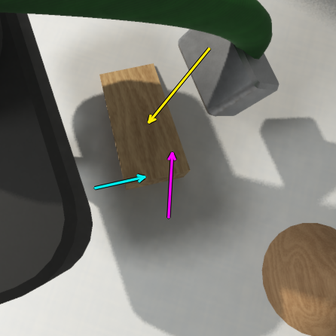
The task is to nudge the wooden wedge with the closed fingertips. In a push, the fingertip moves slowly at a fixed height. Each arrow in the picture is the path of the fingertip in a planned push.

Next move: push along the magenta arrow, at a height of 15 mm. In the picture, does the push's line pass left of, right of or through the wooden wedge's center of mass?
Right of it

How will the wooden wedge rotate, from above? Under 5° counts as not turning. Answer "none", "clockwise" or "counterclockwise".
counterclockwise
